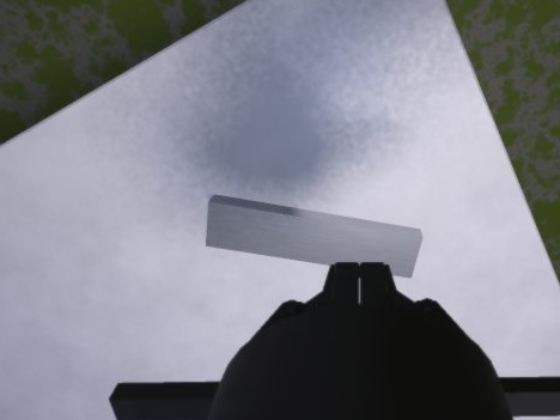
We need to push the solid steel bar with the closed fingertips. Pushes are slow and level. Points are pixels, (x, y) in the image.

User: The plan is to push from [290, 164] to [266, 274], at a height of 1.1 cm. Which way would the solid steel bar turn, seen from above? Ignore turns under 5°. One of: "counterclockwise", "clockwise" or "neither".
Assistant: counterclockwise
